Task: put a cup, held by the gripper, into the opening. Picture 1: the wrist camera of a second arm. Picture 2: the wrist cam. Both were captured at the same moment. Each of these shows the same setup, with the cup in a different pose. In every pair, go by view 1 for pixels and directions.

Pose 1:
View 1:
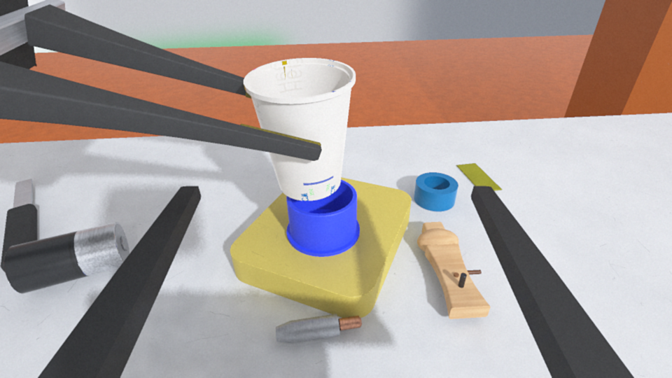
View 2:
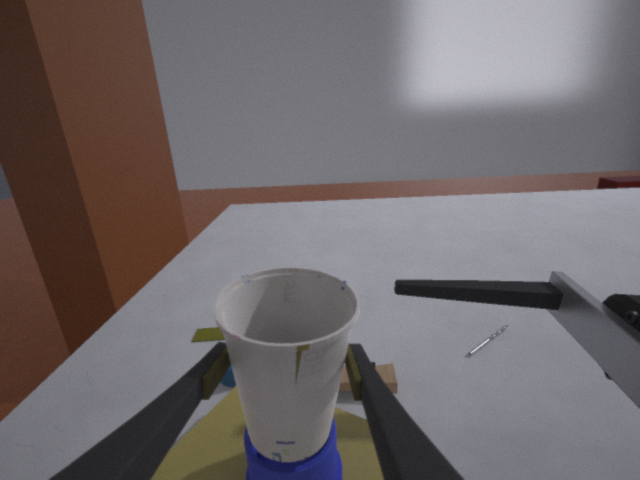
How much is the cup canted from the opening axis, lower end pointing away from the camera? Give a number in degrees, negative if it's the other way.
4.1
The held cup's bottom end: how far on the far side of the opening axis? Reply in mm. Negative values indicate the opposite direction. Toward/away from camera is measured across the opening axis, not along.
-1.4
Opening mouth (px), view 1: (321, 194)
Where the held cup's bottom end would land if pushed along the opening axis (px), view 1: (311, 196)

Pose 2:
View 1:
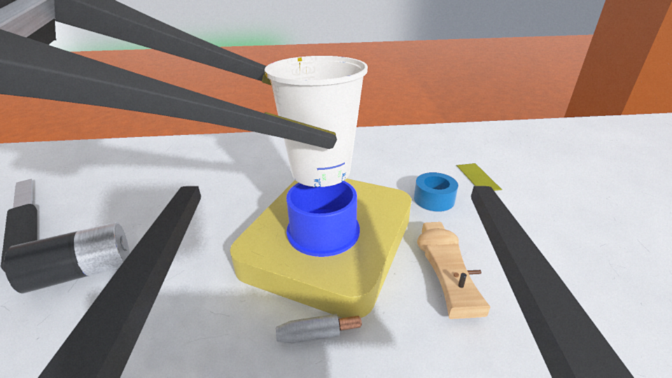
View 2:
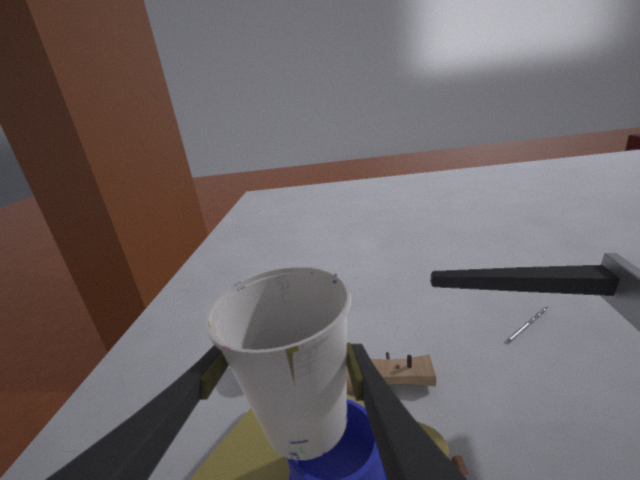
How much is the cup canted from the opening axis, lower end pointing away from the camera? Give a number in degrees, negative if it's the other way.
-1.6
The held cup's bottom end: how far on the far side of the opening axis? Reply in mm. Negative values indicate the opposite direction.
9.2
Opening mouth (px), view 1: (321, 194)
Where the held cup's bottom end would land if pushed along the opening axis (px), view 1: (321, 185)

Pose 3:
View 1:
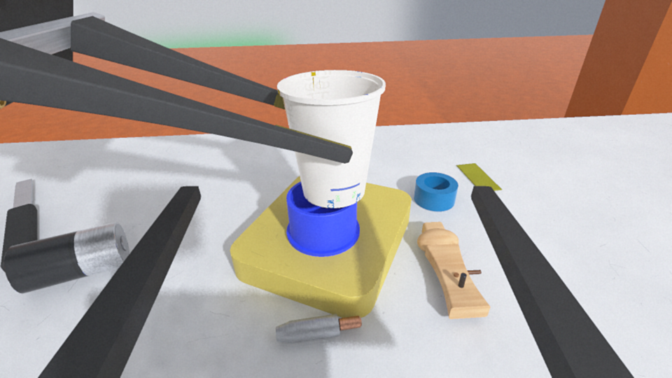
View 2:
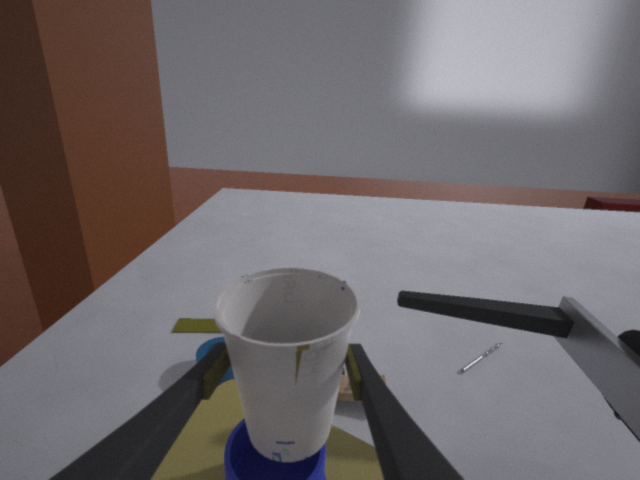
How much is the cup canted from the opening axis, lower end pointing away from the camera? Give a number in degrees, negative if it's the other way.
-1.8
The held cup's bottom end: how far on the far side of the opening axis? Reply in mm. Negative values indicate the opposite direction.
-4.2
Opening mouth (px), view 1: (321, 194)
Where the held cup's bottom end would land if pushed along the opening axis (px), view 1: (334, 198)

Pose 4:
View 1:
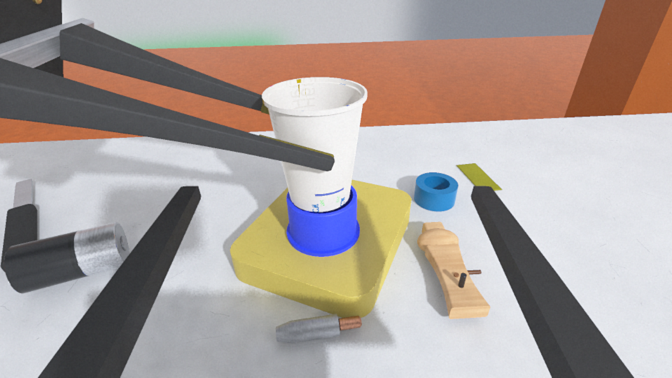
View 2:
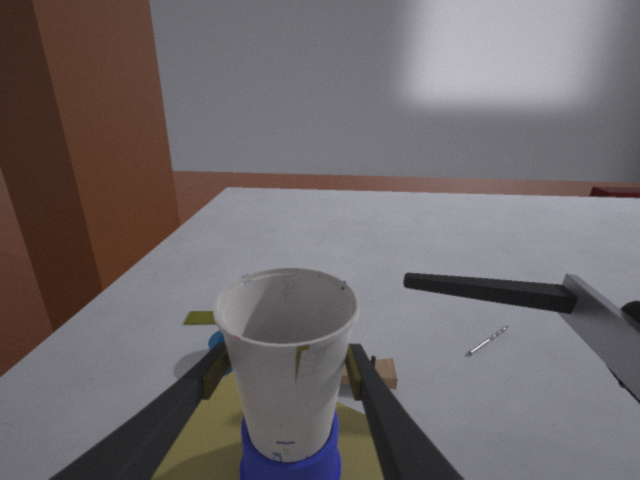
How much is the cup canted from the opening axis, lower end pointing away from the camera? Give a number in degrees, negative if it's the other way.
-0.2
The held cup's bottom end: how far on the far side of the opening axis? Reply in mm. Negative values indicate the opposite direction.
-0.1
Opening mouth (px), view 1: (321, 194)
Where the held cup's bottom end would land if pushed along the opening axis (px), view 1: (320, 194)

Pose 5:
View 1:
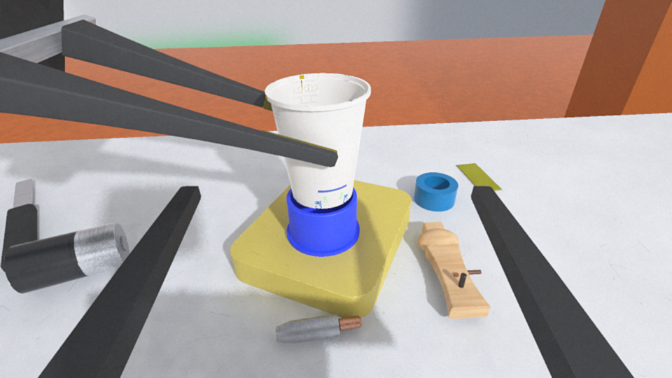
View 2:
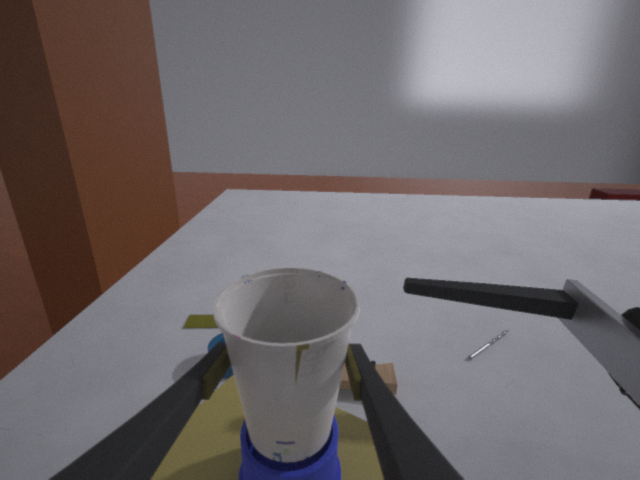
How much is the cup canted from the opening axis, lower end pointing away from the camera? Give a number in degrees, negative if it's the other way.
-0.2
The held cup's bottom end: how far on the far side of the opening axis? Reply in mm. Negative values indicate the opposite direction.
-0.1
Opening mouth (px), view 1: (321, 194)
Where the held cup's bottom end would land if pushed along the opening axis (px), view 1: (322, 194)
